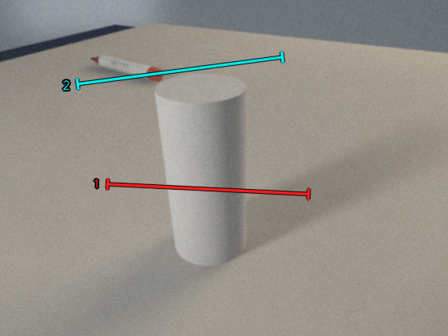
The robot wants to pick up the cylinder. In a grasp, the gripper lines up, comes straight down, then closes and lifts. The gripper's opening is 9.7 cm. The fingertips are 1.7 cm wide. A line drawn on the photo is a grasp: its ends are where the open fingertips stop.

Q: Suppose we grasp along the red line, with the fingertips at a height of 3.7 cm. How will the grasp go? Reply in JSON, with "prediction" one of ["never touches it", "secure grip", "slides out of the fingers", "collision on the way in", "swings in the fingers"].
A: {"prediction": "secure grip"}
